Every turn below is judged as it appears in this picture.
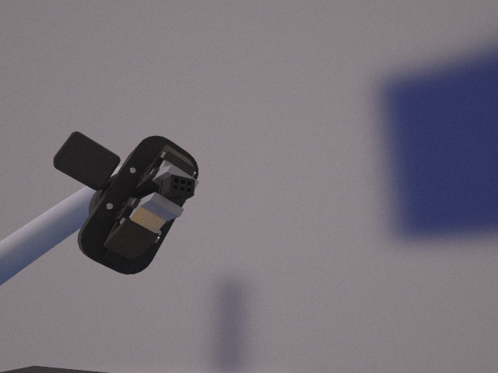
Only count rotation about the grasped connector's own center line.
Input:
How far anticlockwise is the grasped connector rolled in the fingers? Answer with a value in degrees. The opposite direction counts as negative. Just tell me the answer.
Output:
+21
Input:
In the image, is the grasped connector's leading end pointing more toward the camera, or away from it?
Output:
Toward
